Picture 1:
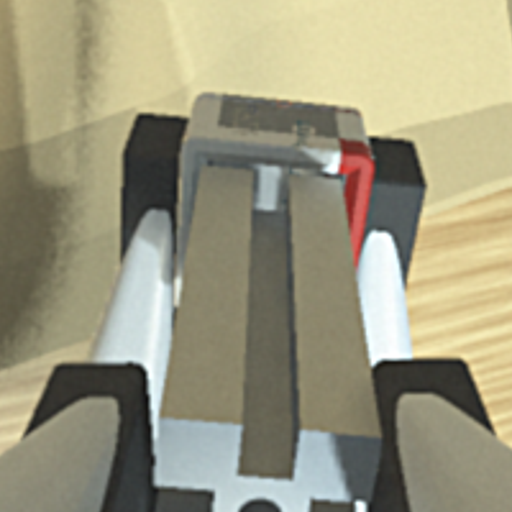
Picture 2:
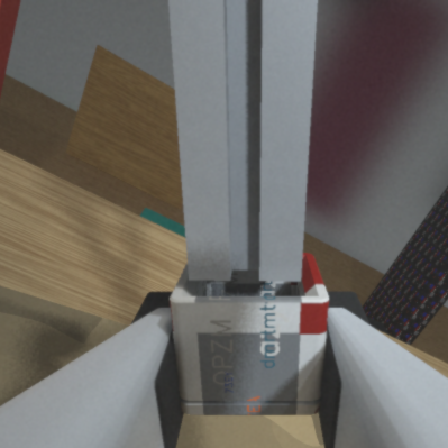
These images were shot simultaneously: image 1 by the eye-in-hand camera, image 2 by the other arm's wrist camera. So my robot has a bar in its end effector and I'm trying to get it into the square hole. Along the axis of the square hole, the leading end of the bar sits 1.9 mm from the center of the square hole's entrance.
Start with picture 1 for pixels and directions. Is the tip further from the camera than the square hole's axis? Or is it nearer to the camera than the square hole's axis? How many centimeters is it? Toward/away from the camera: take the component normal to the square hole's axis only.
Nearer, 0.08 cm

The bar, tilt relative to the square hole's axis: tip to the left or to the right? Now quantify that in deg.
Left, 0.6 degrees

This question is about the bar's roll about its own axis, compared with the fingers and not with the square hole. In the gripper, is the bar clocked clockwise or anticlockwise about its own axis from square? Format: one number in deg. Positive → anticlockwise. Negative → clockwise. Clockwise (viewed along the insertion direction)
-6.8
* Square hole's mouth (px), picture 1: [269, 238]
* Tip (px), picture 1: [264, 237]
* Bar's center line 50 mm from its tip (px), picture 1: [261, 421]
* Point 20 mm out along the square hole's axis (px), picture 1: [267, 295]
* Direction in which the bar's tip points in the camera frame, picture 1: [0.01, -0.58, 0.81]
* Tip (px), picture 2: [246, 262]
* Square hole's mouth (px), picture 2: [250, 272]
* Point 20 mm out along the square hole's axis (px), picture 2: [249, 165]
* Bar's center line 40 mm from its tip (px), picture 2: [245, 13]
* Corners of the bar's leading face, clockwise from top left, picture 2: [202, 247], [293, 248], [300, 281], [188, 280]
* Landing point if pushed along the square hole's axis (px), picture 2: [246, 271]
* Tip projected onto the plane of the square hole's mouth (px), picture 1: [264, 233]
